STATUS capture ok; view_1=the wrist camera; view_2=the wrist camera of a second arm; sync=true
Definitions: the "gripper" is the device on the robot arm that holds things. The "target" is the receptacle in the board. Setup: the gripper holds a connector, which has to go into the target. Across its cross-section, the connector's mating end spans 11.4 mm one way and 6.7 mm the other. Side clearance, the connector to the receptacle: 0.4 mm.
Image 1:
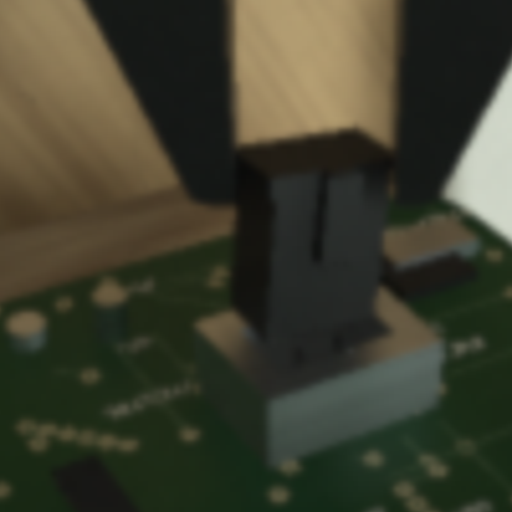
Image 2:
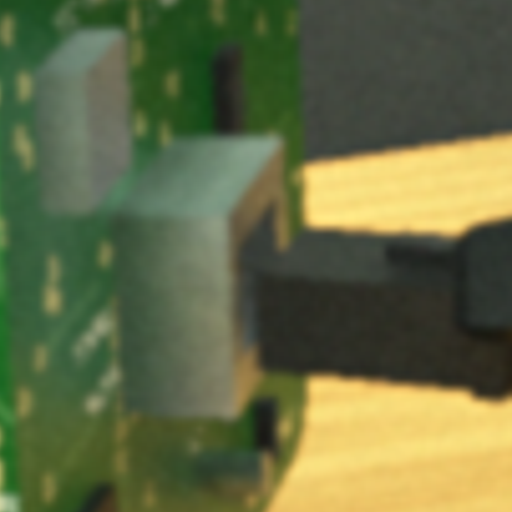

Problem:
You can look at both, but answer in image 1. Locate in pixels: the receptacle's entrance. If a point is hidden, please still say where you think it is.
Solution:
(318, 331)
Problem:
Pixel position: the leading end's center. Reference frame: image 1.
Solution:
(302, 315)
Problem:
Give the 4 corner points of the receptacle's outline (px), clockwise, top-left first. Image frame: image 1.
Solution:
(239, 329), (352, 293), (397, 333), (281, 372)
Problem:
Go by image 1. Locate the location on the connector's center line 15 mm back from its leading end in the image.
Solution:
(315, 163)
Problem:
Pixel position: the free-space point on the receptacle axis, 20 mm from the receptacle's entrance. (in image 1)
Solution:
(326, 133)
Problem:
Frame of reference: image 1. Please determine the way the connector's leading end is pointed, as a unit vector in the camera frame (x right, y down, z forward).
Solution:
[-0.08, 0.82, 0.57]
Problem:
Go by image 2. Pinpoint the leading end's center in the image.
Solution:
(279, 296)
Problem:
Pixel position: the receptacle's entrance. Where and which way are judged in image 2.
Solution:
(260, 274)
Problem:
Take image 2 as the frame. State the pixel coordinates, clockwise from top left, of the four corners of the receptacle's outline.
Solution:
(275, 194), (280, 300), (243, 358), (238, 248)
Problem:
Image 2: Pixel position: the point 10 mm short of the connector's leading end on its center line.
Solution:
(432, 310)
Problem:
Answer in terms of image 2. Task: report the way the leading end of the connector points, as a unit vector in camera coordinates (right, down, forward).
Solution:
[-0.90, -0.08, 0.44]
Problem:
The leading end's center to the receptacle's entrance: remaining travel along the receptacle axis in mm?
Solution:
1 mm
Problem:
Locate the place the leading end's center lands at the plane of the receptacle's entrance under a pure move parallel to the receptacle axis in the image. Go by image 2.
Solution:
(263, 296)
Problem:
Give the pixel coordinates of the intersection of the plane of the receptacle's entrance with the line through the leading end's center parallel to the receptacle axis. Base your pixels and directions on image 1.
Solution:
(301, 324)
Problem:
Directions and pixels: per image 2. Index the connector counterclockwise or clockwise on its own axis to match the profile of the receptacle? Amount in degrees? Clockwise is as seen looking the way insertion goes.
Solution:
0 deg
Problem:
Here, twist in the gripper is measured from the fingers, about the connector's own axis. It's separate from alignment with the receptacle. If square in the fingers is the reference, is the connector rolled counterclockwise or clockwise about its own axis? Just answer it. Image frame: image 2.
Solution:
Counterclockwise
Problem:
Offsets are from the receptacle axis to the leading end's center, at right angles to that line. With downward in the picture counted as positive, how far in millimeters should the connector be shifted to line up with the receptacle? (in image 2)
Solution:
-1 mm
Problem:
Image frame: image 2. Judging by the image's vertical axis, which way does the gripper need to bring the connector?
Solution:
Up
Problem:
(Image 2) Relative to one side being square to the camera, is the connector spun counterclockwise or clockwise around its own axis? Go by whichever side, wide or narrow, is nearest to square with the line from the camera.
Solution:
Counterclockwise
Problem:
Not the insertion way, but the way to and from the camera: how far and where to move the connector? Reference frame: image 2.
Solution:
1 mm closer to the camera
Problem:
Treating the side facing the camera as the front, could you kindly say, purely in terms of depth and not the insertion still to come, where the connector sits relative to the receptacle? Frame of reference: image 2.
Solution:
Behind it
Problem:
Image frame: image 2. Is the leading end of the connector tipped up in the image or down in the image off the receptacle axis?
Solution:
Up
